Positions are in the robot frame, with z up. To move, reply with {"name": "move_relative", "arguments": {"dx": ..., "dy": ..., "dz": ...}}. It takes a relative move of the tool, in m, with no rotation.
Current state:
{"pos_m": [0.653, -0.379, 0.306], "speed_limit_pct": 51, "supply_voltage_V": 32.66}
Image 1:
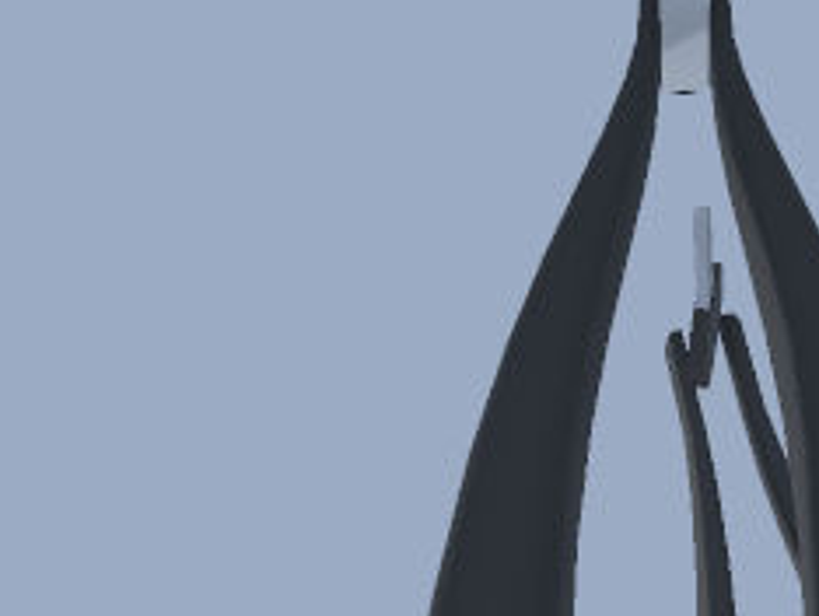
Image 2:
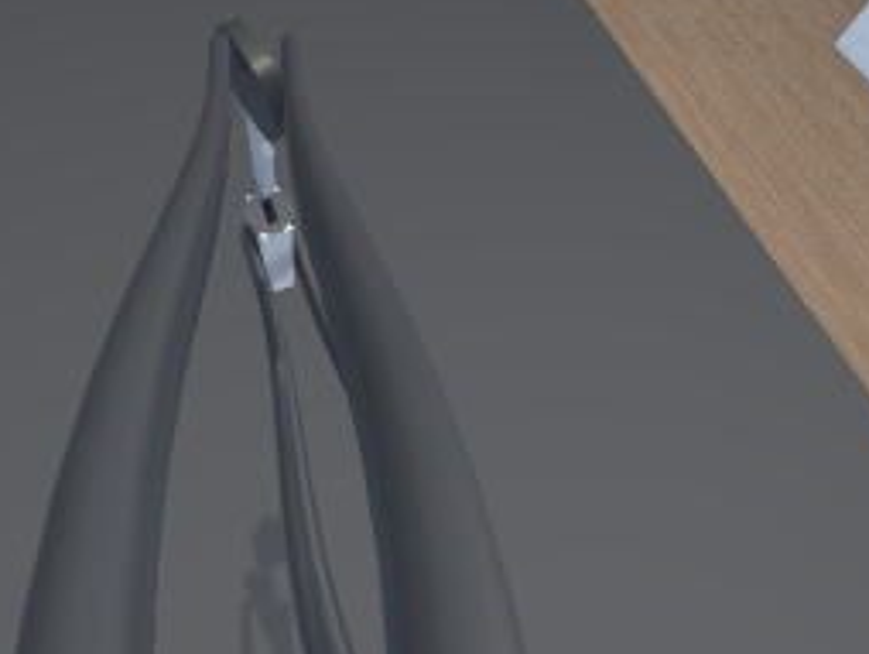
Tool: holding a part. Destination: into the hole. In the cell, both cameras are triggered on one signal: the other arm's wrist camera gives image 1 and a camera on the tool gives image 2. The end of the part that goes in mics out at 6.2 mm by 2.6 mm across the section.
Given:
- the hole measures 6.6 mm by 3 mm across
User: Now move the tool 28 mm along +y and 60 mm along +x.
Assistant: {"name": "move_relative", "arguments": {"dx": 0.060, "dy": 0.028, "dz": 0.000}}
